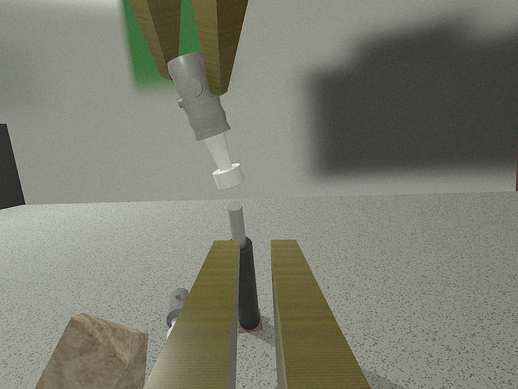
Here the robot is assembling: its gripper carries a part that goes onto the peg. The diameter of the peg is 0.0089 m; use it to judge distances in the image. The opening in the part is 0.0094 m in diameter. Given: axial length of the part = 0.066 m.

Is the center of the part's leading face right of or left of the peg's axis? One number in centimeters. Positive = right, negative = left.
0.0
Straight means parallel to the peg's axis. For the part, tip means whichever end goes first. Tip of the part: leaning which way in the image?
Right
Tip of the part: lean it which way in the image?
Left
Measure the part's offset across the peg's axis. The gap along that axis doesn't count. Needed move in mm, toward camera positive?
-5 mm
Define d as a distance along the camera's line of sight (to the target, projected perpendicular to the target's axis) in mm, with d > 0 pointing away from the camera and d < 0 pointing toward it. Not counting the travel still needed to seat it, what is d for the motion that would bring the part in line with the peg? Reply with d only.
5
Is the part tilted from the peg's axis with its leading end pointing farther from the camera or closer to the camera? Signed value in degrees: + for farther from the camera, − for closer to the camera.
-16.9
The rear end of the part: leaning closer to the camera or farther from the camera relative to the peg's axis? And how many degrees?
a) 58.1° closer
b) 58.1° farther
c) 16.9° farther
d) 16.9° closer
c
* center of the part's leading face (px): [231, 184]
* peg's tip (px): [234, 206]
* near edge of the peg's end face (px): [235, 210]
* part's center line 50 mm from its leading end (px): [197, 92]
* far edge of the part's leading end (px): [232, 180]
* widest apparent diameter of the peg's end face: 15 px
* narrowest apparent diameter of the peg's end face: 9 px
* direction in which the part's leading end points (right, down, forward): [0.31, 0.90, 0.30]
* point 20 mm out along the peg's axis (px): [230, 177]
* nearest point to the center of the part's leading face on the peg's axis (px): [231, 178]
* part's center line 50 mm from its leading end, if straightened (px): [219, 90]
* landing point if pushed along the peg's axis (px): [235, 211]
